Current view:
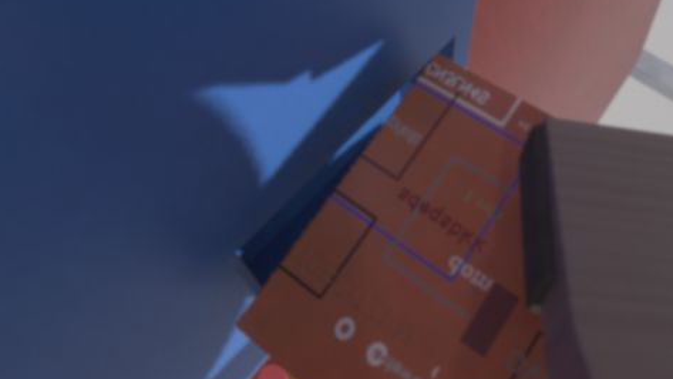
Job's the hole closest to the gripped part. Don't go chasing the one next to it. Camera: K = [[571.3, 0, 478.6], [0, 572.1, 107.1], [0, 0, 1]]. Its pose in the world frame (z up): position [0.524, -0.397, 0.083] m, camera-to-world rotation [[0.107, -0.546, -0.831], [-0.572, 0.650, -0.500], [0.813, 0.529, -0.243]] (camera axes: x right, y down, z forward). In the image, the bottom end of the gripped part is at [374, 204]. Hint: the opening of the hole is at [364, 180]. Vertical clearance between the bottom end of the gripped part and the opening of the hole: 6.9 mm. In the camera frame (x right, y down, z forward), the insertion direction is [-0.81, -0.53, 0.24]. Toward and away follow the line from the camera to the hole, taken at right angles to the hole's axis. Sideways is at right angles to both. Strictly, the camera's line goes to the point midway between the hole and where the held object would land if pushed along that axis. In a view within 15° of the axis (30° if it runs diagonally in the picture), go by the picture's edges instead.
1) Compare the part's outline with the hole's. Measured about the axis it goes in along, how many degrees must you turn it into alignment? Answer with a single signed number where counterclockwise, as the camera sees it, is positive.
-16 degrees
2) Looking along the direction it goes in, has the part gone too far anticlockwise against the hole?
Yes
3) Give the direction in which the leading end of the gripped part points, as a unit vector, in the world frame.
[-0.11, 0.00, -0.99]
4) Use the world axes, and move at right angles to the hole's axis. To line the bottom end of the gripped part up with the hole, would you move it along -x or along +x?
-x
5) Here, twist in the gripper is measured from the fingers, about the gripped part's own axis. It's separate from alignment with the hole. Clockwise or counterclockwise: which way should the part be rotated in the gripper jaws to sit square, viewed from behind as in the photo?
Clockwise
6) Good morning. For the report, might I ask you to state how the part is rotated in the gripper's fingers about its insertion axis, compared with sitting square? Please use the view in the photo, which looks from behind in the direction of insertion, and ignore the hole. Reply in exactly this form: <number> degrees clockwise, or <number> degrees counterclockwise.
27 degrees counterclockwise
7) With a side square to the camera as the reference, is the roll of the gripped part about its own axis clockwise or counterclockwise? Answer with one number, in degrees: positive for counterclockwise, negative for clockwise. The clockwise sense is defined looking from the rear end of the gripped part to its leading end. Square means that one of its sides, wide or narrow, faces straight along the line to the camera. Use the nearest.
-1
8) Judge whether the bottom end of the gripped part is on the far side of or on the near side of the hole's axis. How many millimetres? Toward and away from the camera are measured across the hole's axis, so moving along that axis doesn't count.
7.1 mm to the near side
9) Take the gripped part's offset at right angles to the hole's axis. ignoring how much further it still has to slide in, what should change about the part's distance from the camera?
make it farther
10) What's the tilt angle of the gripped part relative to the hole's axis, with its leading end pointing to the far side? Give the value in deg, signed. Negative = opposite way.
6
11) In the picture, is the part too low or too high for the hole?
It's too low in the picture.
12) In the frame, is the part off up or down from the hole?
down
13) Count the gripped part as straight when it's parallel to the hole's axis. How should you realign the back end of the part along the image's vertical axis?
Tilt it down
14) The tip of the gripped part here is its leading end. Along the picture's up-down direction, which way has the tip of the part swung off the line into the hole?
Downward
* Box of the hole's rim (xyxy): [240, 46, 449, 312]
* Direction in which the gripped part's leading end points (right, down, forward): [-0.82, -0.46, 0.33]
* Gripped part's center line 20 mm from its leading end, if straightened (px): [458, 266]
